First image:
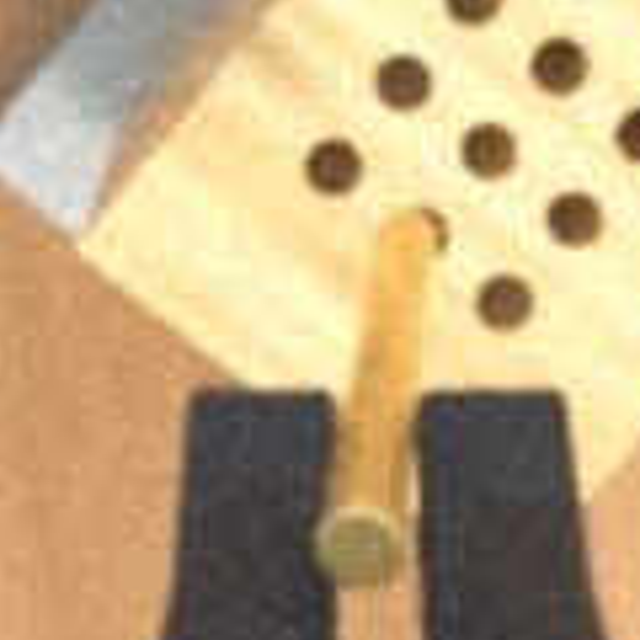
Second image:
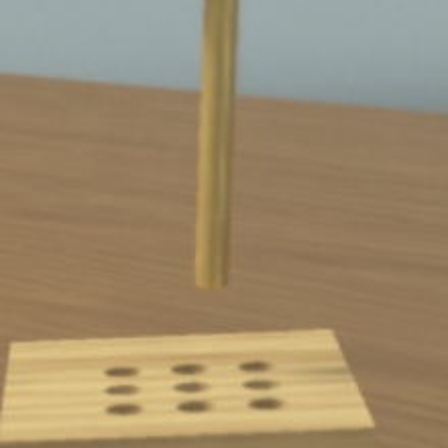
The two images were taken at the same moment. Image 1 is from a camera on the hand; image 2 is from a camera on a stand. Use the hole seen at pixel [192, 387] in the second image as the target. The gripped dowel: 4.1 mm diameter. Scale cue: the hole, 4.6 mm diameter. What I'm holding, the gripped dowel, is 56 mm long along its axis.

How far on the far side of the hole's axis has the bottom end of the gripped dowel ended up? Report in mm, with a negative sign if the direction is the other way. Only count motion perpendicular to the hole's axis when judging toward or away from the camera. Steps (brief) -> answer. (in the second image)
The second image: tip at x=211, y=286, hole at x=192, y=387
The first image: tip at x=406, y=235, hole at x=489, y=151
Let g be the gap along the axis, d the offset away from the second image's camera, and s the offset to the right in the second image
s ≈ 2.7 mm
In the second image it looks 11.9 mm out along the axis: 0.96 g + 0.27 d = 11.9
In the first image it looks -6.9 mm across the axis (right is positive): -0.82 d - 0.57 s = -6.9
Solving: g = 10.6 mm, d = 6.5 mm
=> 6.5

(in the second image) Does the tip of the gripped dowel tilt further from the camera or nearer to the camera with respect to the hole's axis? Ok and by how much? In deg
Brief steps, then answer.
Tip at x=211, y=286
30 mm back along its center line: x=220, y=35
If it were straight, that would be at x=202, y=36
The difference has a component of 0.6 px further from the camera
At about 0.97 px/mm, that's 0.6 / 0.97 = 0.6 mm
Its rear end leans asin(0.6 / 30) = 1° that way, so its tip points nearer to the camera
=> nearer, 1°

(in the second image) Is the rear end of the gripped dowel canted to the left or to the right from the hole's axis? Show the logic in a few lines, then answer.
Tip at x=211, y=286
30 mm back along its center line: x=220, y=35
If it were straight, that would be at x=202, y=36
The difference has a component of 18.0 px to the right
At about 8.59 px/mm, that's 18.0 / 8.59 = 2.1 mm
Its rear end leans asin(2.1 / 30) = 4° that way, so its tip points to the left
=> right
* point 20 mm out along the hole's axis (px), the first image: x=508, y=230
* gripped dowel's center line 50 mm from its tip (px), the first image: x=367, y=503
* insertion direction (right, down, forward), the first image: [0.00, -0.09, 1.00]
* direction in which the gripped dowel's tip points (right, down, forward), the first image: [0.07, -0.06, 1.00]
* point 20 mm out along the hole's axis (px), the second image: x=186, y=219
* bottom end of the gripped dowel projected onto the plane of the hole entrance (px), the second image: x=215, y=371
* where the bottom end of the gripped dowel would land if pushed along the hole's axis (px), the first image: x=401, y=193

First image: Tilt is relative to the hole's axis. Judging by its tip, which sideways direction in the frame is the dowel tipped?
Right

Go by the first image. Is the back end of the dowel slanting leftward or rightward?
It slants leftward.
